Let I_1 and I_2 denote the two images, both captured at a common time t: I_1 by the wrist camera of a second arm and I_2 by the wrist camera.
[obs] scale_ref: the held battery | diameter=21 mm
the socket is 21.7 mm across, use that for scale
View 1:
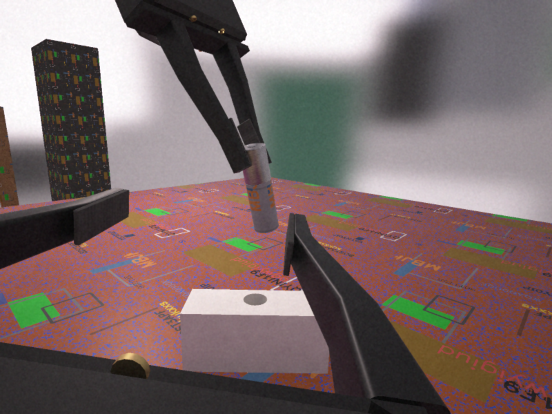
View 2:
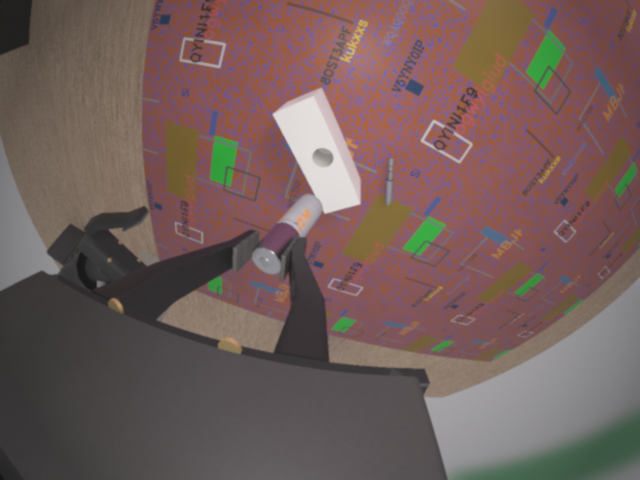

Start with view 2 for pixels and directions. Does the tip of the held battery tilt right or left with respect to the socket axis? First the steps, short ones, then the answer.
Tip at (310, 205)
50 mm back along its center line: (281, 242)
If it were straight, that would be at (298, 250)
The difference has a component of 18.7 px left
At about 1.54 px/mm, that's 18.7 / 1.54 = 12.1 mm
Its rear end leans asin(12.1 / 50) = 14° that way, so its tip points right
So: right
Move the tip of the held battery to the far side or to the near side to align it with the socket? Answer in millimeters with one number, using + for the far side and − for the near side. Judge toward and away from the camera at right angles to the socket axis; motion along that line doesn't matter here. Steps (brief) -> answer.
View 2: tip at (310, 205), socket at (322, 157)
View 1: tip at (266, 227), socket at (255, 299)
Let g be the gap along the axis, d the offset away from view 2's camera, and s the offset to the right in view 2
s ≈ 1.8 mm
In view 2 it looks 39.1 mm out along the axis: 0.43 g + 0.9 d - 0.01 s = 39.1
In view 1 it looks 58.3 mm out along the axis: 0.87 g - 0.32 d + 0.37 s = 58.3
Solving: g = 69.9 mm, d = 10.0 mm
So: -10.0
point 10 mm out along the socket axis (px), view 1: (255, 289)
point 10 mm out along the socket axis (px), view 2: (321, 162)
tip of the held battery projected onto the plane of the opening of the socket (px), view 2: (321, 166)
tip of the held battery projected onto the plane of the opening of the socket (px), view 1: (265, 302)
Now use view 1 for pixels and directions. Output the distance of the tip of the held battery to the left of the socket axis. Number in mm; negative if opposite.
-9.0
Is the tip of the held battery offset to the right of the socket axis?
yes
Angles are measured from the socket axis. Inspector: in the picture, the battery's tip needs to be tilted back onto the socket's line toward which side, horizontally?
Left
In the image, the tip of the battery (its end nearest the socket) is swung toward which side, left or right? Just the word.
right
